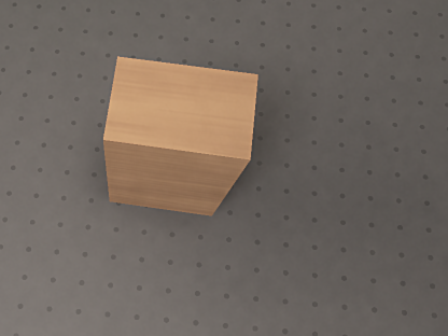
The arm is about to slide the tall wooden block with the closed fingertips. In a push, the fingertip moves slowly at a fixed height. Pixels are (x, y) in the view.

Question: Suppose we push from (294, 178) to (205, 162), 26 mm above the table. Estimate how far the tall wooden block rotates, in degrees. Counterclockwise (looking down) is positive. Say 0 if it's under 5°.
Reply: 0
